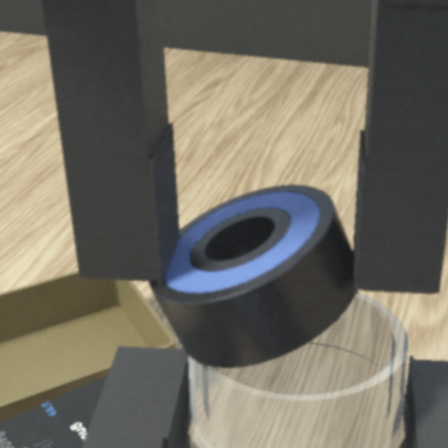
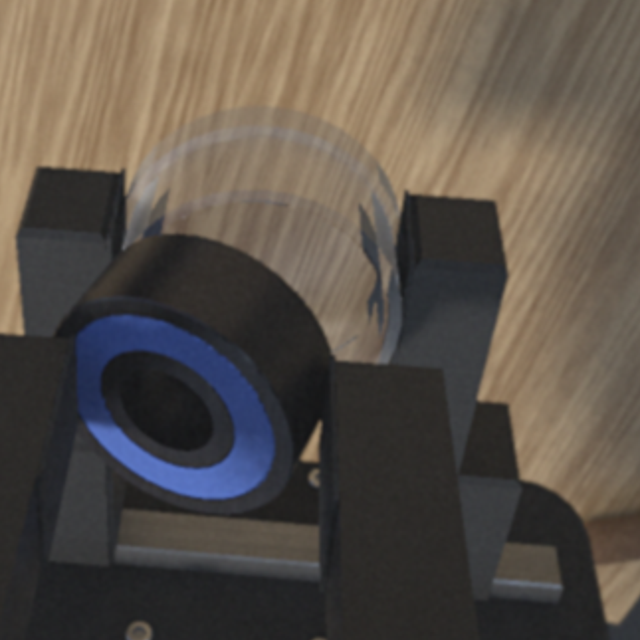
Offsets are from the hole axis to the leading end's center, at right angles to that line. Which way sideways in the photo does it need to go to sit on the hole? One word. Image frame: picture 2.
right
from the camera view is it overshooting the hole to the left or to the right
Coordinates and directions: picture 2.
to the left
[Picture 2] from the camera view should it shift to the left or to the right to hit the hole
to the right
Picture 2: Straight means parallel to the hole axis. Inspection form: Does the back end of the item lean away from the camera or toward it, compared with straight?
The back end leans 7° away from the camera.
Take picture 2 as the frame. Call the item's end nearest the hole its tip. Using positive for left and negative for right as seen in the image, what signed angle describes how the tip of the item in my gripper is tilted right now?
-21°
